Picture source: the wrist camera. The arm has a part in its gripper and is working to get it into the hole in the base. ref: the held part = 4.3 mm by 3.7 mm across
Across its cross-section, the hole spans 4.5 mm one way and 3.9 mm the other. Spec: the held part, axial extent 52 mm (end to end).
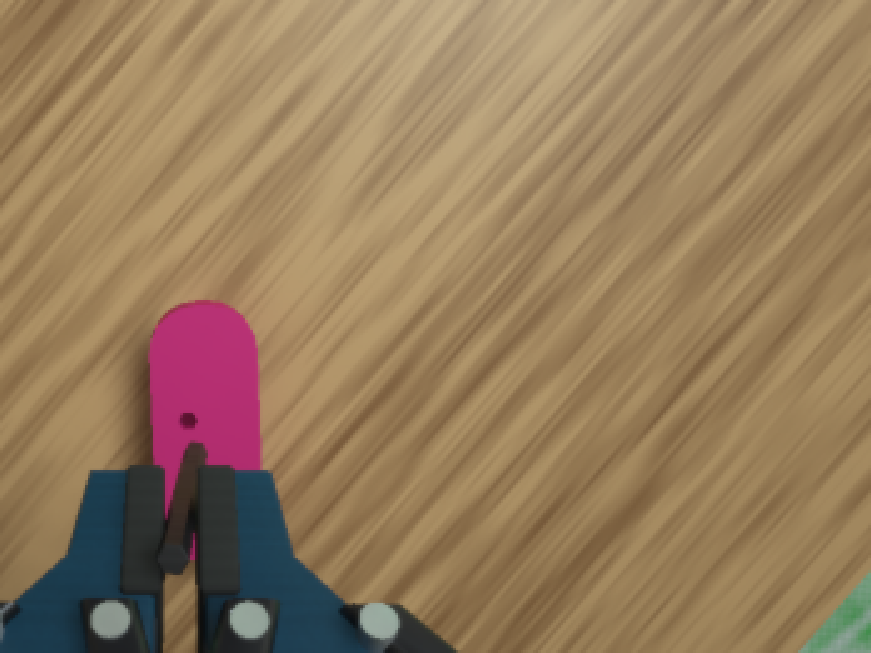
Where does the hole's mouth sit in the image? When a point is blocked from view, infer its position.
(188, 421)
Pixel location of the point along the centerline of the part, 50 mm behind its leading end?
(173, 553)
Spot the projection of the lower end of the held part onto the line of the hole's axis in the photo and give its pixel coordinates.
(190, 484)
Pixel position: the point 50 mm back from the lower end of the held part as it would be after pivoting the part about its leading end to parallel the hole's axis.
(202, 551)
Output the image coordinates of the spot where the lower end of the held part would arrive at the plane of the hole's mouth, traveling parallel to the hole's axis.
(192, 396)
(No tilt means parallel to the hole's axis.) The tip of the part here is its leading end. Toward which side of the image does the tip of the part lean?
Right
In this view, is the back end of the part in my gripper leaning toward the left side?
Yes
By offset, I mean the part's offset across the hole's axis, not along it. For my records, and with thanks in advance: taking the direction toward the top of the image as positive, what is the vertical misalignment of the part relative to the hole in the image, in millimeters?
+5.7 mm
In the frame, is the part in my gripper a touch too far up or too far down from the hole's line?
up
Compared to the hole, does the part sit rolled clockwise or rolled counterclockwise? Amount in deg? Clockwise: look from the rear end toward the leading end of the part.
Unclear from this view: probably between 12 degrees clockwise and 21 degrees counterclockwise. I'd look again from closer, or from another side.
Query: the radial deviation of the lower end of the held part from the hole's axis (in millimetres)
5.8 mm
